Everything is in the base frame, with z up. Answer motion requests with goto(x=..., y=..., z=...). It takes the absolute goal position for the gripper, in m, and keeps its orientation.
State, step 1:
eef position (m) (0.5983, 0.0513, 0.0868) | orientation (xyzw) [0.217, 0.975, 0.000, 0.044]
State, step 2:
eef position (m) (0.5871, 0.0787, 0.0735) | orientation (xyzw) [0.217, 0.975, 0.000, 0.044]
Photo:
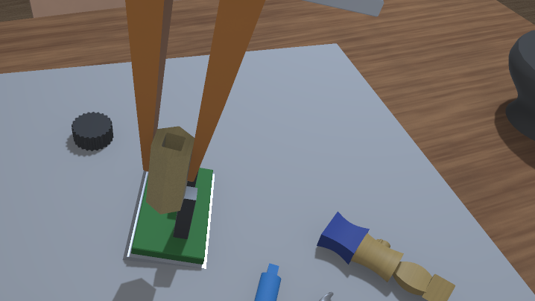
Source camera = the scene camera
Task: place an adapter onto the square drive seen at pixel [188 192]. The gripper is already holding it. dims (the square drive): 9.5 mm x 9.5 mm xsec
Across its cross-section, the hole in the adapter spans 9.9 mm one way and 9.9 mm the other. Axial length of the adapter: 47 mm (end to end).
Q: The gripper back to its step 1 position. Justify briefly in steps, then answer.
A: Now at (0.5871, 0.0787, 0.0735)
Move by (0.0112, -0.0274, 0.0133)
x: 0.5871 + 0.0112 = 0.5983
y: 0.0787 - 0.0274 = 0.0513
z: 0.0735 + 0.0133 = 0.0868
So: goto(x=0.5983, y=0.0513, z=0.0868)
